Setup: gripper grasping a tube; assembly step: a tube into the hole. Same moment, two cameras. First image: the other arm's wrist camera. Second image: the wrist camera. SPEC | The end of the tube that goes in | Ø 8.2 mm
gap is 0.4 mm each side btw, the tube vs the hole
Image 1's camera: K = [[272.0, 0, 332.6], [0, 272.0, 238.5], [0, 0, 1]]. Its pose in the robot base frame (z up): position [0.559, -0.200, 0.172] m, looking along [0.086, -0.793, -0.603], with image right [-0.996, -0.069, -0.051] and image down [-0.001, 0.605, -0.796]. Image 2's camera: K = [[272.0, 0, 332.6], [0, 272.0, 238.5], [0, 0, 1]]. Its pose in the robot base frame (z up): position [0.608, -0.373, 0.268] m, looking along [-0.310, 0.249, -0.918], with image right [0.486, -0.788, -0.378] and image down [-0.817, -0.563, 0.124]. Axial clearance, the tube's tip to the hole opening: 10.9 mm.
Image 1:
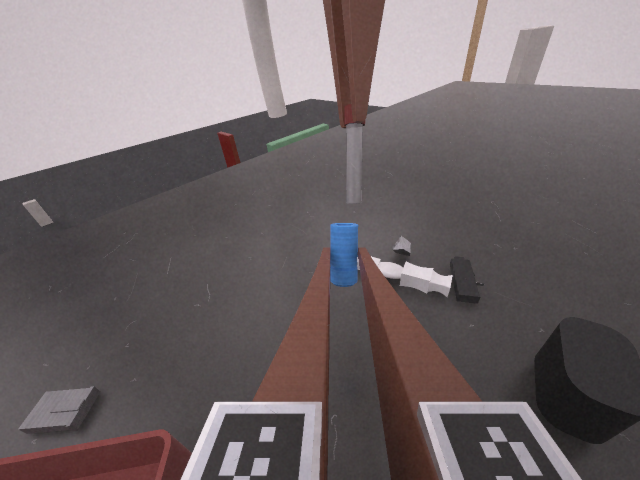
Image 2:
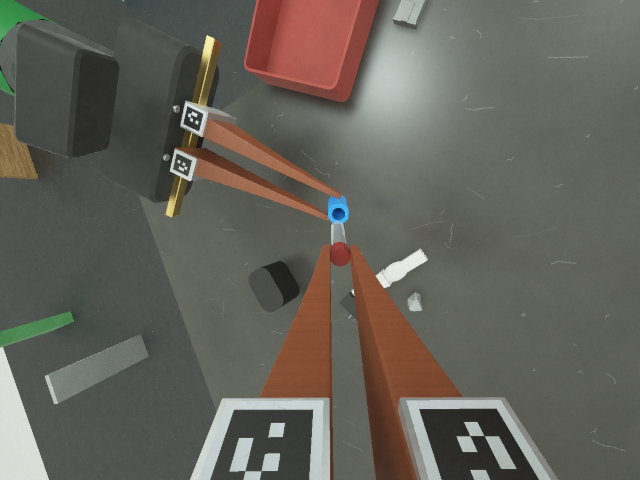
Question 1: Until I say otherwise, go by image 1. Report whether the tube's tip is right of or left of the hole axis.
Right
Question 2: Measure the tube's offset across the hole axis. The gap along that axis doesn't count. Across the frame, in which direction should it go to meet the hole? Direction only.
left
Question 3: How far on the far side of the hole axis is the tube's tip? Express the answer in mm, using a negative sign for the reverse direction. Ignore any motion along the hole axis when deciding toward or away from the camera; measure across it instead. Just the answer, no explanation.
+1
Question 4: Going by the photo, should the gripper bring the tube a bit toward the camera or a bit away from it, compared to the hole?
A bit toward the camera, 1 mm.
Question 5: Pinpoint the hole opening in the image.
[344, 224]
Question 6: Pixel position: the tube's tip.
[353, 203]
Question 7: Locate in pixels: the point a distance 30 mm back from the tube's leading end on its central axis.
[354, 143]
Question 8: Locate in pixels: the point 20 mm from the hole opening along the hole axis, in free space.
[344, 185]
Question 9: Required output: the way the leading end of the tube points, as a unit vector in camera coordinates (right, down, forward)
[0.00, 0.98, 0.18]
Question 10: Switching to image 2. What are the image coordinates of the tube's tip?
[337, 226]
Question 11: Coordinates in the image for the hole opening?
[338, 214]
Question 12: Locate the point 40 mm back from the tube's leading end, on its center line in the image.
[339, 251]
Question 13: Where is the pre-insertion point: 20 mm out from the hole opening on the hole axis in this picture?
[339, 223]
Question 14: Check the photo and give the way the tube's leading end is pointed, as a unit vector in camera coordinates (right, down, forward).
[-0.01, -0.38, 0.93]
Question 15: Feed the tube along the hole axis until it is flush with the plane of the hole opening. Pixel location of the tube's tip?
[337, 221]
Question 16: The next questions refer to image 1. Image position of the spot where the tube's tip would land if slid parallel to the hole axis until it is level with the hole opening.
[353, 224]
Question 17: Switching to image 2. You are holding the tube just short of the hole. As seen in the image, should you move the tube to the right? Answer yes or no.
Yes
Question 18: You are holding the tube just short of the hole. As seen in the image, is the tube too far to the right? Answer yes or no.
No
